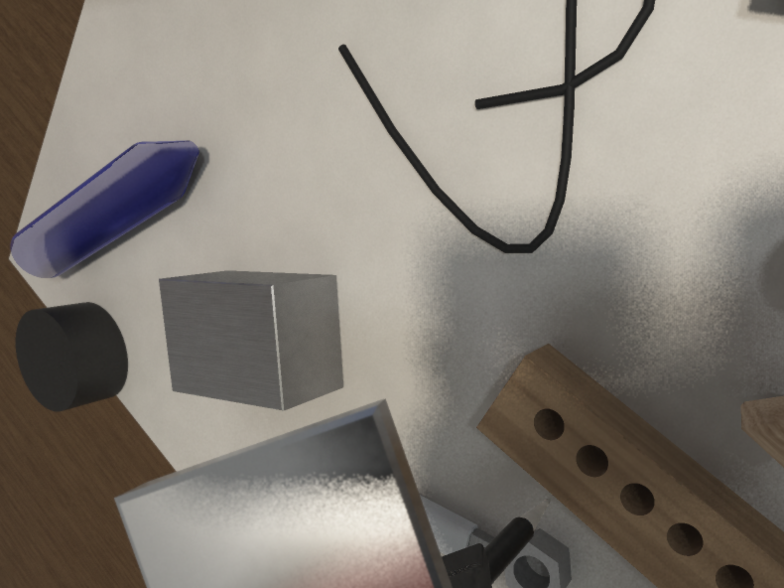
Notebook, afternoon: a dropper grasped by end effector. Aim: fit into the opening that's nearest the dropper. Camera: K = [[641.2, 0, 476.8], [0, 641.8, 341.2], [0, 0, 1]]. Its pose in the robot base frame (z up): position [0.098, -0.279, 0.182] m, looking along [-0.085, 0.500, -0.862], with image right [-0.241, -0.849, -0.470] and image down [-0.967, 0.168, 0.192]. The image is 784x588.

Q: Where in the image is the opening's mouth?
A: [592, 461]
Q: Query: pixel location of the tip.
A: [549, 499]
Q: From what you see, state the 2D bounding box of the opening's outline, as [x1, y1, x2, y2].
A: [576, 445, 608, 476]
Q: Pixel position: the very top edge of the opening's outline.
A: [592, 445]
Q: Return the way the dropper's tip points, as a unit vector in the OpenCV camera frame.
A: [0.47, -0.19, 0.86]
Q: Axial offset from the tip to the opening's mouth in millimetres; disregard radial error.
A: 22 mm
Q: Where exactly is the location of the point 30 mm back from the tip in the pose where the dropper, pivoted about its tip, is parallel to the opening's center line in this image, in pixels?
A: [496, 556]
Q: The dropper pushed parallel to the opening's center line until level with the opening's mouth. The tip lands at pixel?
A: [578, 467]
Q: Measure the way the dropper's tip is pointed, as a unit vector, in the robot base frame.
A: [0.00, 0.00, -1.00]
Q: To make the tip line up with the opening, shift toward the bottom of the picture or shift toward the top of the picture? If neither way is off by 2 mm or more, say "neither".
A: Up
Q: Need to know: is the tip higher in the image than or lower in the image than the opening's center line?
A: Lower
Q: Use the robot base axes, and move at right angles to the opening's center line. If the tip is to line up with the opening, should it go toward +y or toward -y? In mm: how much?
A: -y, 4 mm
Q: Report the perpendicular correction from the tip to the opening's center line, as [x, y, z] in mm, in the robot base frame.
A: [1.6, -4.4, 0.0]
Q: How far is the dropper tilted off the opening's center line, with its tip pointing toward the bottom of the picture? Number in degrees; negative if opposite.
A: 0
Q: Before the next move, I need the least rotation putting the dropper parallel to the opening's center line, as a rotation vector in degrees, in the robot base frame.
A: [0, 0, 0]
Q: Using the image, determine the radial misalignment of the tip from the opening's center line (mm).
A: 5 mm
